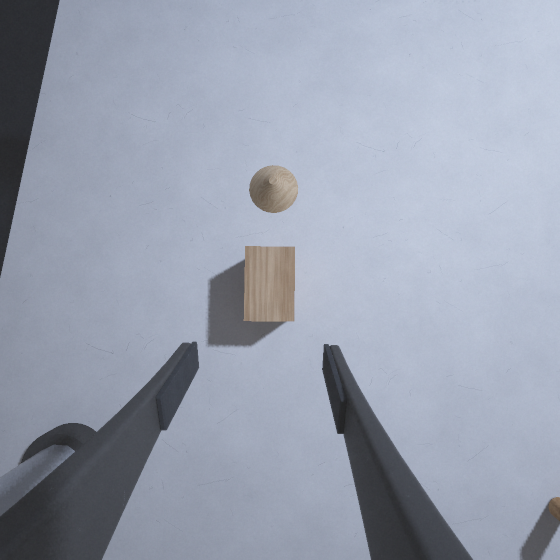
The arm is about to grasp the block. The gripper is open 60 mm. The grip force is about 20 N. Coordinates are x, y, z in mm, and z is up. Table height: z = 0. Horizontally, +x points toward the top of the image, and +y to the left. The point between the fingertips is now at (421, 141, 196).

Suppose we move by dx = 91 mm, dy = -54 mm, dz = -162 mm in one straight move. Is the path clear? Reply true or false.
false

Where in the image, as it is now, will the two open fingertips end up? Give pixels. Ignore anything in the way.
(293, 241) and (347, 241)

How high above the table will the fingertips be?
34 mm

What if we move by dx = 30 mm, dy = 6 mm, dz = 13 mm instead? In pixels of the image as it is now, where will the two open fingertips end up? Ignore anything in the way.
(178, 291) and (313, 293)

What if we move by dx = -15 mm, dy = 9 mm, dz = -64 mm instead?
(213, 356) and (296, 357)

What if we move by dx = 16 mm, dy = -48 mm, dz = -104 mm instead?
(290, 311) and (358, 312)

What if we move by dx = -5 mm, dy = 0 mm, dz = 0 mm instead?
(198, 364) and (322, 366)
